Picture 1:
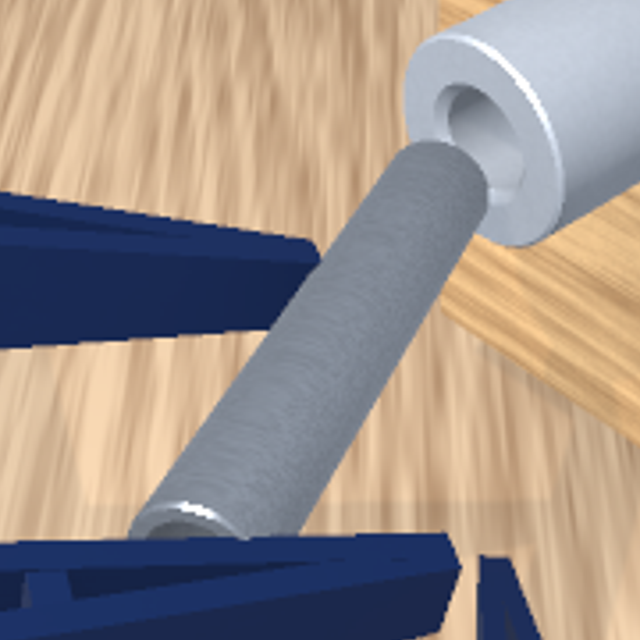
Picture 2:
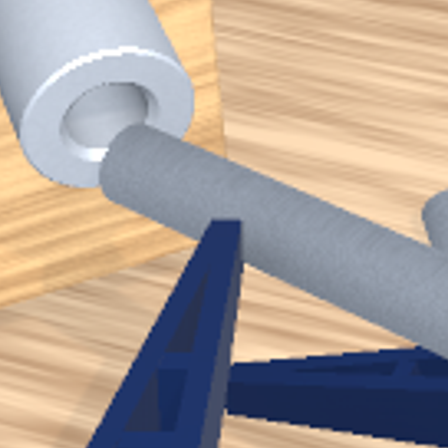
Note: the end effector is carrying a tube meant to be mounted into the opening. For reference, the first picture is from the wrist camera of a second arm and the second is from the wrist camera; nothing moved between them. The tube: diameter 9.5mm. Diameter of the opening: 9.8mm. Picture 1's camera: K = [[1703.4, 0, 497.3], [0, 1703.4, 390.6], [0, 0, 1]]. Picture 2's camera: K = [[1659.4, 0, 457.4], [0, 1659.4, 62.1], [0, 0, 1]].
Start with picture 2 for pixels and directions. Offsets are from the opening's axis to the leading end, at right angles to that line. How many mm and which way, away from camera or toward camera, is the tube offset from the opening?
2.1 mm away from the camera.
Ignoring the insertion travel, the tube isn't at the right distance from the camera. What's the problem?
It's too far from the camera.
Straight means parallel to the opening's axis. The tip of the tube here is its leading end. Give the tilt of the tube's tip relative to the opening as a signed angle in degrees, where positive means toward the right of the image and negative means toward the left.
-31°
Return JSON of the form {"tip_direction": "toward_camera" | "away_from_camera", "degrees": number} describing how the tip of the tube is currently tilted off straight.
{"tip_direction": "away_from_camera", "degrees": 2}
